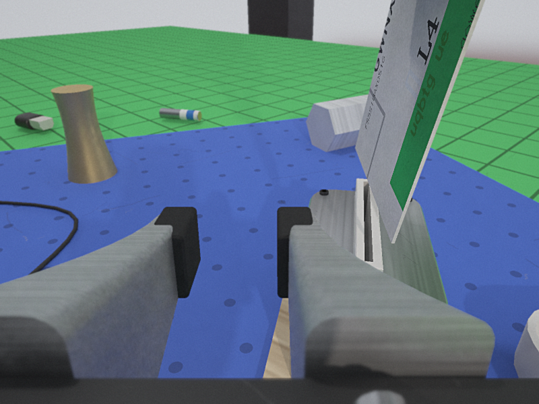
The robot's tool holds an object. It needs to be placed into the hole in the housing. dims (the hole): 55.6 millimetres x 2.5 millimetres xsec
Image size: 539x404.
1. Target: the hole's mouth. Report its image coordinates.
[367, 214]
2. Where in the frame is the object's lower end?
[371, 188]
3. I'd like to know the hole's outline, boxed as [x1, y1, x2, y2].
[363, 181, 373, 262]
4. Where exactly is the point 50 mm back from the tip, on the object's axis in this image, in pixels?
[418, 30]
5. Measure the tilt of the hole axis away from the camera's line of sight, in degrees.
61°
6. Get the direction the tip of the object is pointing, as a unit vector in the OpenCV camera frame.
[-0.09, 0.79, 0.60]
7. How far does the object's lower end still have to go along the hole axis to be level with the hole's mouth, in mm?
11.7 mm
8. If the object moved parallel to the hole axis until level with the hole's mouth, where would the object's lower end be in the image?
[367, 218]
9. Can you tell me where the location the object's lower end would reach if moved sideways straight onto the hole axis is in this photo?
[370, 184]
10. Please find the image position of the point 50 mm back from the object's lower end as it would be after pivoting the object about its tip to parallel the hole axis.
[391, 24]
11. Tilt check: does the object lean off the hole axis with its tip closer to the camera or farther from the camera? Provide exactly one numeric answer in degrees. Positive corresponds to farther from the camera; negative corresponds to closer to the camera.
7
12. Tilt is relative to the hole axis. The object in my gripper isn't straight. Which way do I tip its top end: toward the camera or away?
Away from the camera.
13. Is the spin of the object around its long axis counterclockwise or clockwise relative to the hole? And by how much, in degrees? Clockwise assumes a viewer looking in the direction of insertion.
counterclockwise, 13°
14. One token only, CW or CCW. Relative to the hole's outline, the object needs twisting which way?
CW
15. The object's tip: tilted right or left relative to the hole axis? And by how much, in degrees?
left, 8°
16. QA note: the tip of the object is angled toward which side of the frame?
Left
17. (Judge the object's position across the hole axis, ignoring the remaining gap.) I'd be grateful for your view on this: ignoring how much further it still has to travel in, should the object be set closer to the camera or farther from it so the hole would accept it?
farther
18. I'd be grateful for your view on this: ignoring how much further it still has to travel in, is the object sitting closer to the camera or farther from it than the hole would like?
closer
